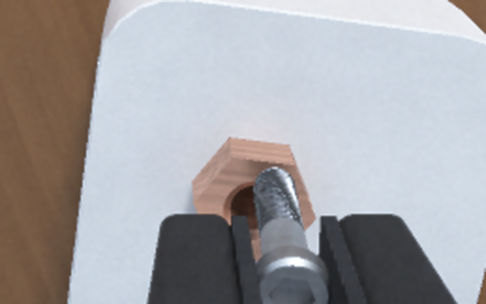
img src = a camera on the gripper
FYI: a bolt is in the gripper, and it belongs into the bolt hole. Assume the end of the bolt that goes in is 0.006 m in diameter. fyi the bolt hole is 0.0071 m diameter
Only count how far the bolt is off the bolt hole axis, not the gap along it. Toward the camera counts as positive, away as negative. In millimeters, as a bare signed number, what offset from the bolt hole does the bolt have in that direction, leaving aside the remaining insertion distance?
4.4
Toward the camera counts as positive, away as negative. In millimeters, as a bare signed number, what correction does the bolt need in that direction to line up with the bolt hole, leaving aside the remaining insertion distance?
-4.4
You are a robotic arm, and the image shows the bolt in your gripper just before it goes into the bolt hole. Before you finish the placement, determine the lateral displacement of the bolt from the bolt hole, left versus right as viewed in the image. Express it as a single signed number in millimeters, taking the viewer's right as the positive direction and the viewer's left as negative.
+3.4 mm
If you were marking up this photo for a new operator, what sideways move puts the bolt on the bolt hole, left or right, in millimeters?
Left, 3.4 mm
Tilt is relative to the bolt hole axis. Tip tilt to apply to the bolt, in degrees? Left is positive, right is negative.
+1.7°
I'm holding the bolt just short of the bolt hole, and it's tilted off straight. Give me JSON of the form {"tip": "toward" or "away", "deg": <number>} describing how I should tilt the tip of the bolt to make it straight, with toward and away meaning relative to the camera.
{"tip": "toward", "deg": 2.1}
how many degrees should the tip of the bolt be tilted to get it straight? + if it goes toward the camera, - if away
+2.1°
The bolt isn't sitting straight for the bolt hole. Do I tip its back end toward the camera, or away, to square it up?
Away
